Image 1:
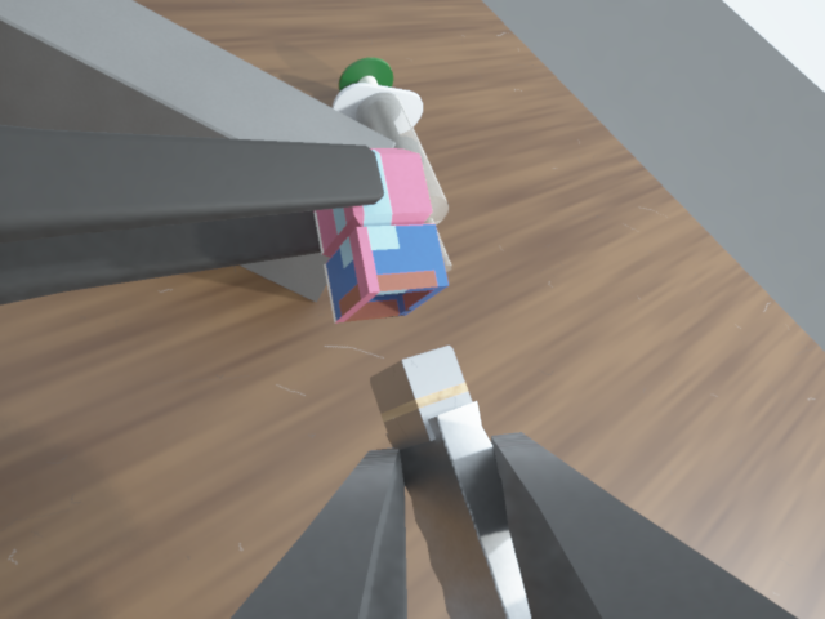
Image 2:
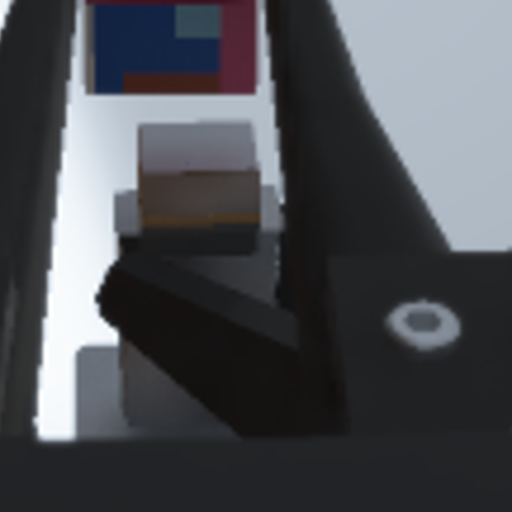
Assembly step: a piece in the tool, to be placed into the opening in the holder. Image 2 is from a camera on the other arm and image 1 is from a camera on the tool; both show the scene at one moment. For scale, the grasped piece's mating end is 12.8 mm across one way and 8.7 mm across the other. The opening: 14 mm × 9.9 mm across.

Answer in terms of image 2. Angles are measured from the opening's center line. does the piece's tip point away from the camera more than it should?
no
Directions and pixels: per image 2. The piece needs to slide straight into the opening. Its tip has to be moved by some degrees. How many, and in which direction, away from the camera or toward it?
8.7 degrees, away from the camera.
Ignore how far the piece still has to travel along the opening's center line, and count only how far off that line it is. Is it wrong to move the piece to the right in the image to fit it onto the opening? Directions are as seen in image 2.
Yes
